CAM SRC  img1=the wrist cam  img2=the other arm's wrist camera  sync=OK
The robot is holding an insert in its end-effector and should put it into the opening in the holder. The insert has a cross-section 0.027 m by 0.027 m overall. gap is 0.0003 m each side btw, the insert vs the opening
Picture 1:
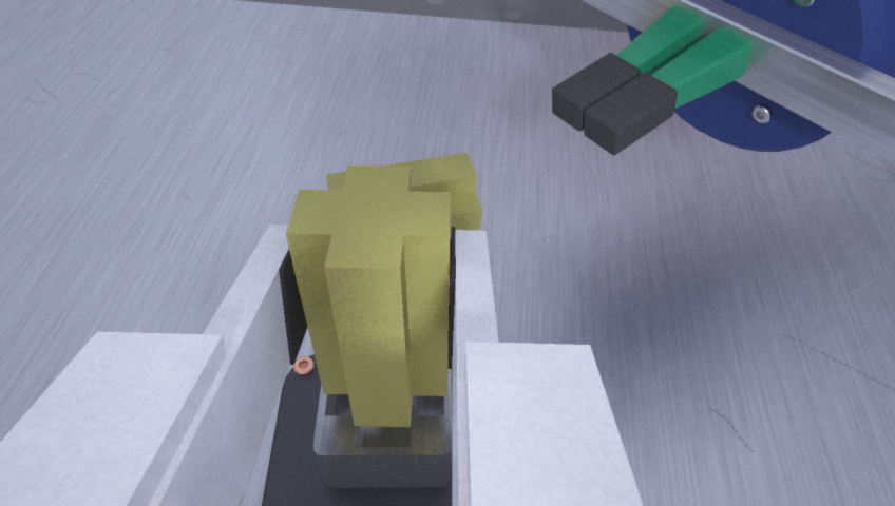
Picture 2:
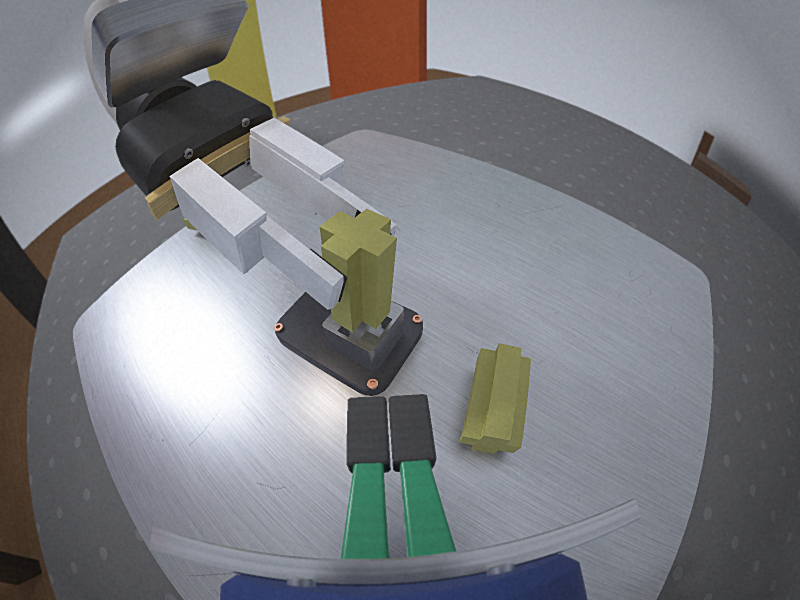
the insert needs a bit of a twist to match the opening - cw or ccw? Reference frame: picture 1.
ccw
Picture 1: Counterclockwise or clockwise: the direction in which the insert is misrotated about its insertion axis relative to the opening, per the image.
clockwise
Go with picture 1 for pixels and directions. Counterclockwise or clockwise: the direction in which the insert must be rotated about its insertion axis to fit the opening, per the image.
counterclockwise
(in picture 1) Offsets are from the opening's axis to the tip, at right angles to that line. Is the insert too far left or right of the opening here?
right
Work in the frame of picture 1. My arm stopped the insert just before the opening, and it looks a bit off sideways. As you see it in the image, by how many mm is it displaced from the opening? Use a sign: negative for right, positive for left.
-1 mm
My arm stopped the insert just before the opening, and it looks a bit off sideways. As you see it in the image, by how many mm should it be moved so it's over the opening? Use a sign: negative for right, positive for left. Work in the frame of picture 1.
+1 mm
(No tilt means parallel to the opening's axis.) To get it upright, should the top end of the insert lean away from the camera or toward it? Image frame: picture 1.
toward
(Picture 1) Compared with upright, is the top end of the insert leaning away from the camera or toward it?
away
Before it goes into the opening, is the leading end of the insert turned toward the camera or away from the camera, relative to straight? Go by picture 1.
toward
